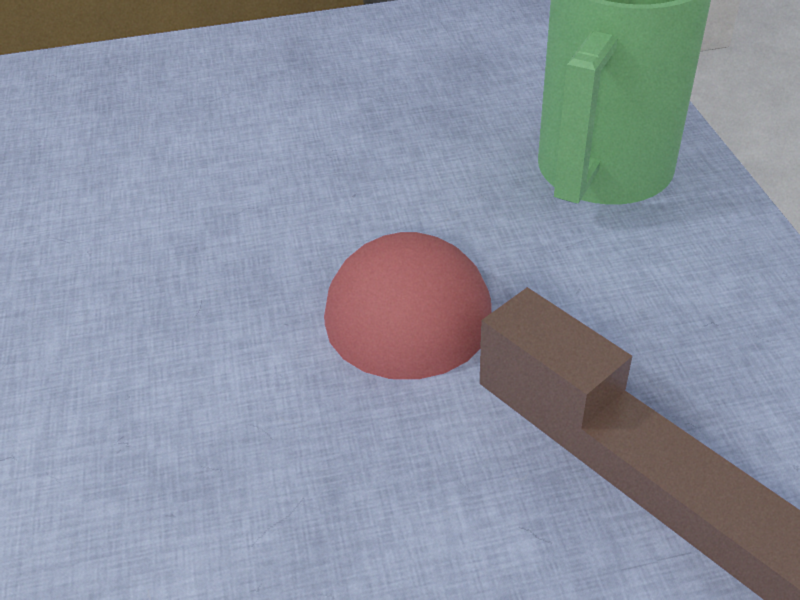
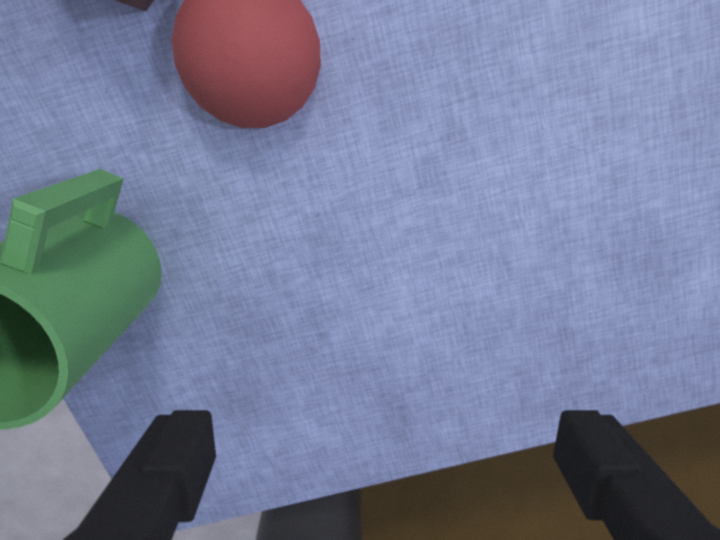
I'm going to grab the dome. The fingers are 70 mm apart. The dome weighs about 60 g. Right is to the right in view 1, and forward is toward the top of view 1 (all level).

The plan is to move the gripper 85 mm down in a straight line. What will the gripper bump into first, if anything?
Nothing
